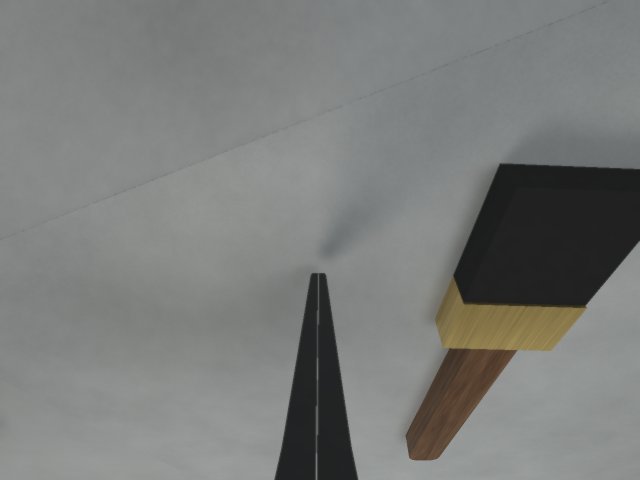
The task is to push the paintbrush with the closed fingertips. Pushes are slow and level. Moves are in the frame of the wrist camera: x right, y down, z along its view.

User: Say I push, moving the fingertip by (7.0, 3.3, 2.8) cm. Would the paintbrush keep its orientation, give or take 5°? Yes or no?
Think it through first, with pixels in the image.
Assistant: The push goes from (318, 276) to (486, 348).
In the image, it goes mostly right.
The center of mass is at (484, 344).
The push's line passes through the center of mass.
Pushing right, through the center of mass, slides it with almost no turn.
Answer: Yes
